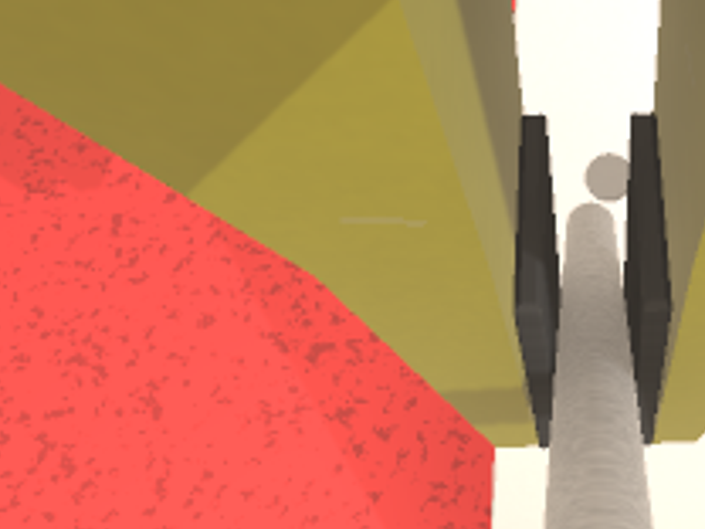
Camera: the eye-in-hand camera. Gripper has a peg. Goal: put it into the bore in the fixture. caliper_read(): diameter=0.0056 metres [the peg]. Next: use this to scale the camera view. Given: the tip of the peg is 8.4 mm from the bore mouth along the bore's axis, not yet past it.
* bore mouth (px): x=609, y=178
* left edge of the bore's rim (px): x=584, y=178
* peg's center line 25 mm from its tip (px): x=592, y=308
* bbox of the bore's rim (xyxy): [584, 153, 633, 202]
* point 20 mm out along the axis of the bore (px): x=614, y=214
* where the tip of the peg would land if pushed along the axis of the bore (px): x=590, y=209
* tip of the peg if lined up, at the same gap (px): x=611, y=191
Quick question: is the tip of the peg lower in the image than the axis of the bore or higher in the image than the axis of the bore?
lower
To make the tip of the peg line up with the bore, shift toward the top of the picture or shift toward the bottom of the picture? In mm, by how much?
up, 4.0 mm
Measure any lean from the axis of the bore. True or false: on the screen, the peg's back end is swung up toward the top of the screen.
False
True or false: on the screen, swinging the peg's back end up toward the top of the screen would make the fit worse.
False
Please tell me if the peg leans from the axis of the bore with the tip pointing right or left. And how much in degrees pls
0 degrees
